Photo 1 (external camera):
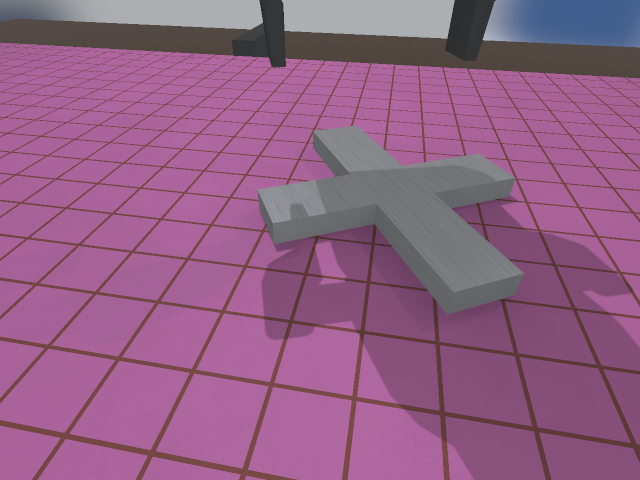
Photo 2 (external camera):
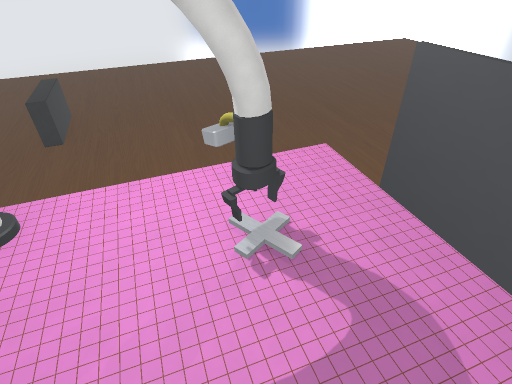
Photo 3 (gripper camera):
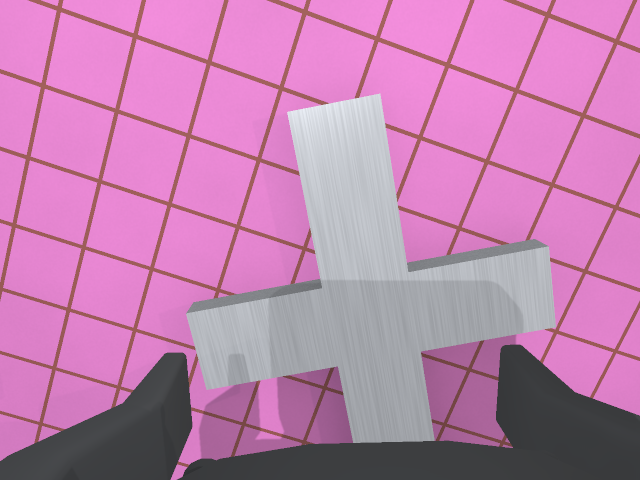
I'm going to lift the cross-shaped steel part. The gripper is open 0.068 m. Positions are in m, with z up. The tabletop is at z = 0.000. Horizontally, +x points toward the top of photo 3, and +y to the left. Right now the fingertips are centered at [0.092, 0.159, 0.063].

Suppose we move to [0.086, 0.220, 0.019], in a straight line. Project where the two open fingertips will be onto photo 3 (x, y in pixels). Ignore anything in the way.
[28, 335] and [250, 330]

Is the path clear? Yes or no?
Yes

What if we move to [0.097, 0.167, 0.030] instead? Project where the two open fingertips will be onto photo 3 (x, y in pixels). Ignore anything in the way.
[189, 315] and [430, 310]

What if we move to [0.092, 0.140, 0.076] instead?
[272, 426] and [619, 417]

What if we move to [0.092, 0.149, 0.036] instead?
[251, 339] and [499, 333]

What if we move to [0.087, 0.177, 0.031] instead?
[155, 348] and [394, 343]

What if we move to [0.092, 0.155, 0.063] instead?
[207, 391] and [515, 384]

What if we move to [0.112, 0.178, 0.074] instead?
[71, 326] and [431, 318]

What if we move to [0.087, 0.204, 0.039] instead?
[46, 365] and [299, 360]
